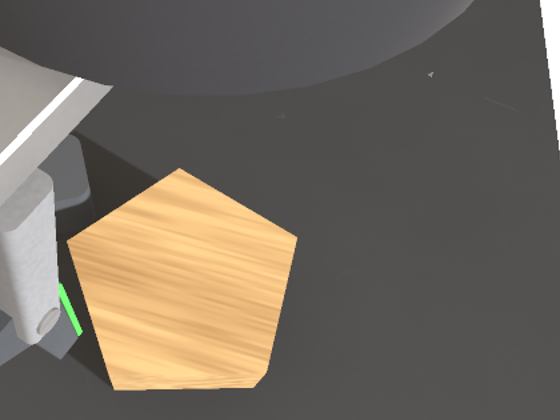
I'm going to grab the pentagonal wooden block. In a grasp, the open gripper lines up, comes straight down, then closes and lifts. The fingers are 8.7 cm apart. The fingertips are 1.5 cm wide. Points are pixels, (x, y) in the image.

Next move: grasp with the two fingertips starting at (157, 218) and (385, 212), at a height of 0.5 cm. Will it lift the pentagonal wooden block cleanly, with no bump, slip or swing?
No
